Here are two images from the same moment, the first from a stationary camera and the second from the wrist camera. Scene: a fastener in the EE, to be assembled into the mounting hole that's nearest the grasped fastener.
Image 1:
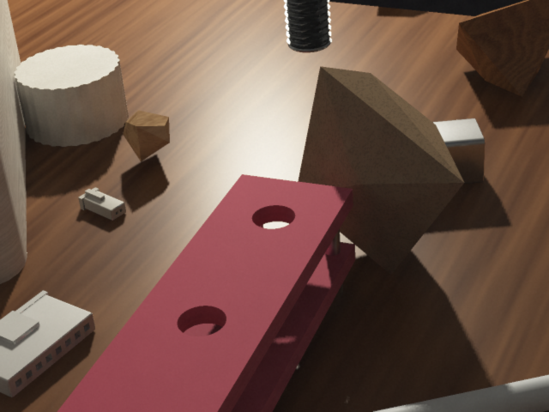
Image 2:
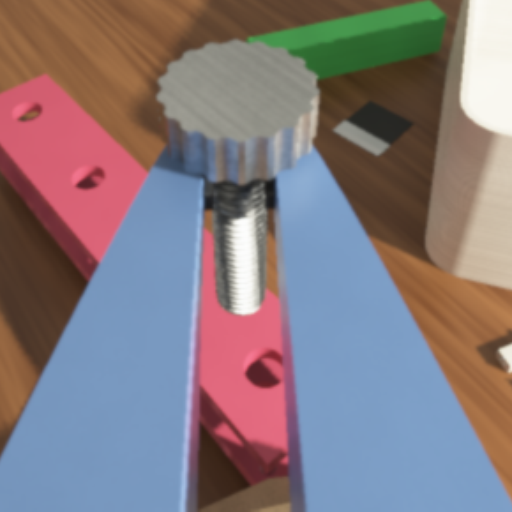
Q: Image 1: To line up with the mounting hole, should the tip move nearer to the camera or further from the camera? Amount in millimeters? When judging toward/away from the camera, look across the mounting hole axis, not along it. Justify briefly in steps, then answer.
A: Image 1: tip at [309, 44], mounting hole at [273, 216]
Image 2: tip at [240, 294], mounting hole at [265, 367]
Let g be the gap along the axis, d the offset away from image 1's camera, and s the offset to the right in image 1
s ≈ 13.7 mm
In image 1 it looks 45.0 mm out along the axis: 0.84 g + 0.53 d - 0.01 s = 45.0
In image 2 it looks -6.2 mm across the axis (right is positive): 0.91 d - 0.41 s = -6.2
Solving: g = 54.1 mm, d = -0.6 mm
=> 0.6 mm further
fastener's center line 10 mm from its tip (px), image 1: [307, 9]
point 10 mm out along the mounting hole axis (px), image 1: [271, 187]
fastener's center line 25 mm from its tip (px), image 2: [239, 224]
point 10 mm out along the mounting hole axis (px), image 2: [265, 349]
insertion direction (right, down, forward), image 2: [0.00, 0.78, 0.62]
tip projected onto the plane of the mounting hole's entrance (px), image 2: [242, 407]
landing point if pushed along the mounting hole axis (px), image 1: [320, 214]
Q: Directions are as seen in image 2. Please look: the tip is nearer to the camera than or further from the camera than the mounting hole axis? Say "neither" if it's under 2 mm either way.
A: nearer
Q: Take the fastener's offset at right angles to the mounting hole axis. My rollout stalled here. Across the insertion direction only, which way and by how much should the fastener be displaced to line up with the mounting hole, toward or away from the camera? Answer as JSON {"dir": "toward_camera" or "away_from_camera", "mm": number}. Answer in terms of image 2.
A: {"dir": "away_from_camera", "mm": 12.0}
